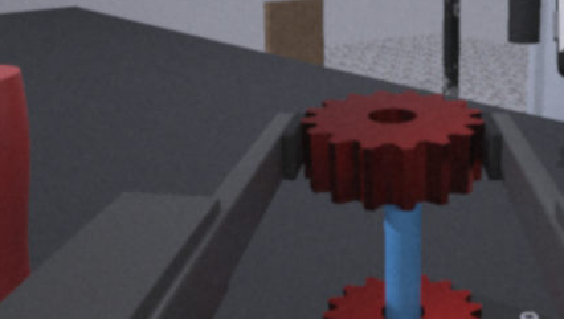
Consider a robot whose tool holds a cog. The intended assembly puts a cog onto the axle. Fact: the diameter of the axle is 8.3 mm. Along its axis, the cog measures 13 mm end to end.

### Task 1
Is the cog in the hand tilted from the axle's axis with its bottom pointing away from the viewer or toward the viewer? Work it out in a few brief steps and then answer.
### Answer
If it were straight, the cog would be seen about 70° from end-on
It's seen about 66° from end-on
Its back end leans 70 - 66 = 4° toward the viewer, so its bottom points away from the viewer
Final answer: away

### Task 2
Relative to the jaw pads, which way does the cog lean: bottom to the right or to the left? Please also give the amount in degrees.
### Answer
0 degrees

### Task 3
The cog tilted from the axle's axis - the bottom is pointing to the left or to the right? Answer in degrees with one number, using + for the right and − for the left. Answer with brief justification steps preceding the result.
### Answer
Bottom at (393, 171)
10 mm back along its center line: (392, 128)
If it were straight, that would be at (392, 127)
The difference has a component of 0.2 px to the left
At about 4.69 px/mm, that's 0.2 / 4.69 = 0.0 mm
Its back end leans asin(0.0 / 10) = 0° that way
Final answer: 0
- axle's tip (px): (403, 203)
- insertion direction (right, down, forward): [0.00, 0.98, 0.18]
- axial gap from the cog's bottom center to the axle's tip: 8.3 mm
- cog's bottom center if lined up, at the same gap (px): (403, 169)
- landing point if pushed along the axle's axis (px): (393, 206)
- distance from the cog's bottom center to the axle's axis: 2.6 mm
